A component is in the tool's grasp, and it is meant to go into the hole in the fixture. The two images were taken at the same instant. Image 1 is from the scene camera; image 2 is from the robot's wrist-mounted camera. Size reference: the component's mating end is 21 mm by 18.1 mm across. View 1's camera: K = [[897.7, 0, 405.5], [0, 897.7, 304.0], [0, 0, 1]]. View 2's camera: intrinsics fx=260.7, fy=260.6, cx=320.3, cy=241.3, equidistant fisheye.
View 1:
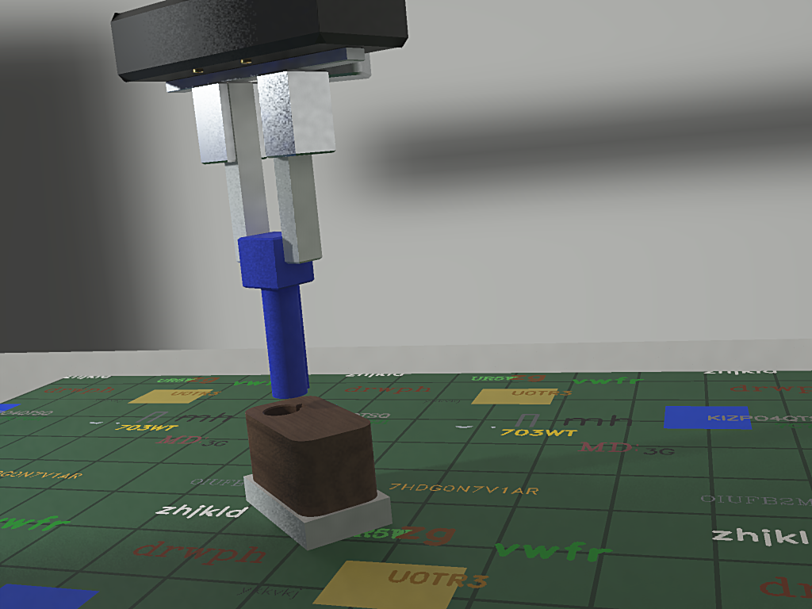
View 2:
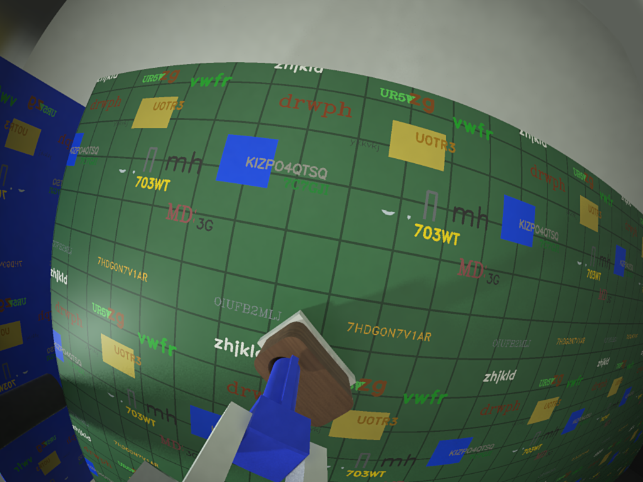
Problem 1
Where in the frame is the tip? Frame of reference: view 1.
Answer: (290, 393)
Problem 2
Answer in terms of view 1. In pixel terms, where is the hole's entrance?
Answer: (281, 409)
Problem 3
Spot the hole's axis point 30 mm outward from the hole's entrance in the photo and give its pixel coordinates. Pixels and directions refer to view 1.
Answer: (275, 353)
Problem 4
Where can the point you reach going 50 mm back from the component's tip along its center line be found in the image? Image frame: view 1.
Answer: (280, 298)
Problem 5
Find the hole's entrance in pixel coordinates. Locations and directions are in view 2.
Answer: (281, 368)
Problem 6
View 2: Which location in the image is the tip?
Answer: (286, 369)
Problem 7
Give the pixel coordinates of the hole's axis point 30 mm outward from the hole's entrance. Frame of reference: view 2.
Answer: (274, 390)
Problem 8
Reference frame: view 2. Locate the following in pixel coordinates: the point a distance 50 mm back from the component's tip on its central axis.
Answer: (275, 414)
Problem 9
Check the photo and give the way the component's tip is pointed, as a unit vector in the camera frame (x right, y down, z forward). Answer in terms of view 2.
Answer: [-0.01, 0.00, 1.00]
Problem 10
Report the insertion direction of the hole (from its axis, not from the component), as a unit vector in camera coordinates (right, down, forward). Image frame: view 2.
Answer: [0.00, 0.02, 1.00]
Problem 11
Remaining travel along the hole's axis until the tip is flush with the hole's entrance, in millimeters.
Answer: 7.5 mm
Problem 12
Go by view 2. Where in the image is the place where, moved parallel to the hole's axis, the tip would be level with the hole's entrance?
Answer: (287, 364)
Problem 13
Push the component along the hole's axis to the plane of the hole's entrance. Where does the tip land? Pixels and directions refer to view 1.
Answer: (291, 407)
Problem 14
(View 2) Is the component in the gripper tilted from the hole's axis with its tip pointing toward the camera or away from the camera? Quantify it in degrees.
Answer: Toward, 0.7 degrees
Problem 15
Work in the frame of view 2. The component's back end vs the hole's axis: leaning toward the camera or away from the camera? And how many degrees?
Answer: Away, 0.7 degrees
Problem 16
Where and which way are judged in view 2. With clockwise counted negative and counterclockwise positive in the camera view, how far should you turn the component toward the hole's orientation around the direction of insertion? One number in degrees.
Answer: -21.3°
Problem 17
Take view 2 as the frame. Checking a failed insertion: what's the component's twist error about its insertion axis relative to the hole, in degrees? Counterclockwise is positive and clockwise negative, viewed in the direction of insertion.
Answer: 21.3°
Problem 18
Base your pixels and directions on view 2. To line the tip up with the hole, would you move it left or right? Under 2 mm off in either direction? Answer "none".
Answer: Left
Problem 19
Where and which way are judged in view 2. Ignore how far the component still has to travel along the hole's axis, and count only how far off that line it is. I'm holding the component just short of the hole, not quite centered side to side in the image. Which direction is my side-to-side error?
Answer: Rightward.
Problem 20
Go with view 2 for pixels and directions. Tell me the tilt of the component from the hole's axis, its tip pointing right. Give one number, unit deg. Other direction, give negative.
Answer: -1.0
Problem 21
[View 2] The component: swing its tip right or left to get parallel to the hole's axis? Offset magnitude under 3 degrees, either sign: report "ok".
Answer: ok
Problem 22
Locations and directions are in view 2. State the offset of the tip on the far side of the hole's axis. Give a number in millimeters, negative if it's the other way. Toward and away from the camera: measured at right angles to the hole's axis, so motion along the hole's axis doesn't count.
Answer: -4.5
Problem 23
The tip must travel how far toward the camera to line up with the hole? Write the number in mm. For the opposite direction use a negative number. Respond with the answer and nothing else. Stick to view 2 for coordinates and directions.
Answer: -4.5
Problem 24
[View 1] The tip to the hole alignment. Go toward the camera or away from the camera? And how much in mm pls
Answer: Toward, 2.1 mm
